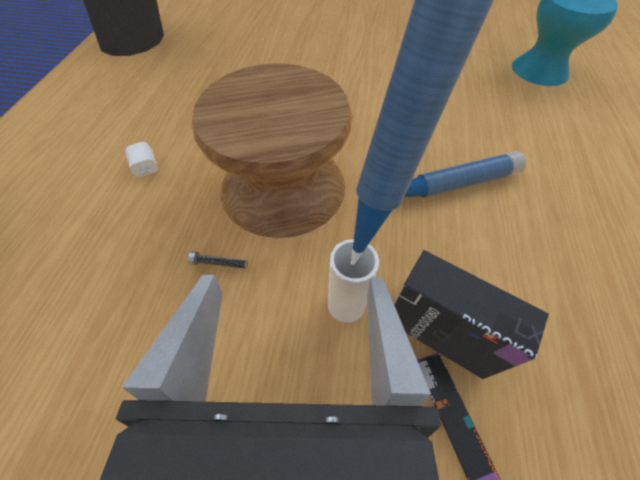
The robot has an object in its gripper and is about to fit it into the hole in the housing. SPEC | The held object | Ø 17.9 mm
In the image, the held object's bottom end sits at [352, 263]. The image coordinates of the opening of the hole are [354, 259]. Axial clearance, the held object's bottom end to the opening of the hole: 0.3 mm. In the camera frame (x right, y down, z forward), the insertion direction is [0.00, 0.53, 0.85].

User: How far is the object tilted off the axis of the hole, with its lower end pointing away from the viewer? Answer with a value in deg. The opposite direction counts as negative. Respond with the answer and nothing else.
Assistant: -12

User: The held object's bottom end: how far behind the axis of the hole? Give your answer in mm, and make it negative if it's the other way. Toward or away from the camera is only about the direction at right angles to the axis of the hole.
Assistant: -2

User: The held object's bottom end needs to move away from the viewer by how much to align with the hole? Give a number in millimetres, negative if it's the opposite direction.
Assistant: 2

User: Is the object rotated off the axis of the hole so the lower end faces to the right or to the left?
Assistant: Left
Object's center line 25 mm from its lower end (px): [366, 226]
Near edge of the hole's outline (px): [351, 278]
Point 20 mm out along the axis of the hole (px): [358, 237]
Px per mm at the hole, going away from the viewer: 1.8
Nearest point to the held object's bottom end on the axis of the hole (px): [354, 259]
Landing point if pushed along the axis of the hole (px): [352, 263]
